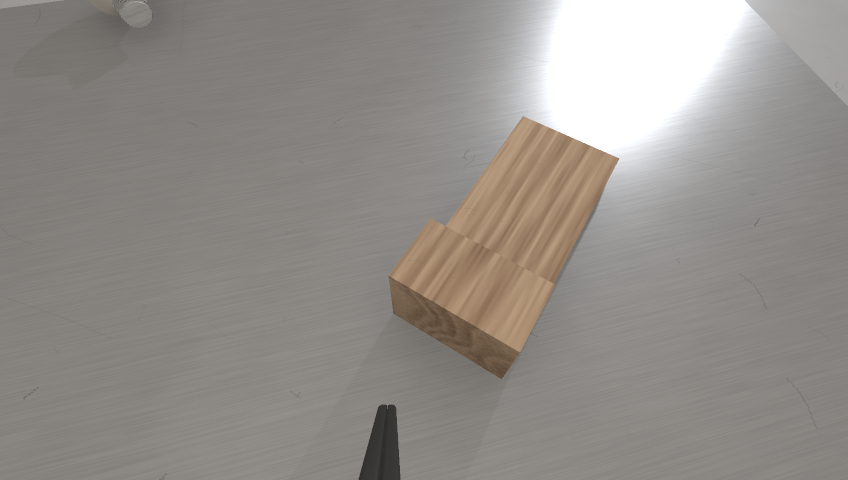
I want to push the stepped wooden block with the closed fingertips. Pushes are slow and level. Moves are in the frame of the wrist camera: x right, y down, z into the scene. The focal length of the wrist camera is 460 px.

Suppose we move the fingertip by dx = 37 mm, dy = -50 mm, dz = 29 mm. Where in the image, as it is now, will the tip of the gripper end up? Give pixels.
(487, 257)

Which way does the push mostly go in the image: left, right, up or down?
up

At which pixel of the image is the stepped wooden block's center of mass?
(501, 248)

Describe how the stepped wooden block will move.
It slides along with almost no turn.

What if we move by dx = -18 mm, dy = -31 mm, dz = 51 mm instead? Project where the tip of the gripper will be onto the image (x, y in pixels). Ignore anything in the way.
(356, 299)

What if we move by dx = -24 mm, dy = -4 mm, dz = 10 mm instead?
(320, 391)

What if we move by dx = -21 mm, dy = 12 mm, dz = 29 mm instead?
(338, 415)

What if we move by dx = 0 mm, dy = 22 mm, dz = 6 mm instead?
(389, 470)
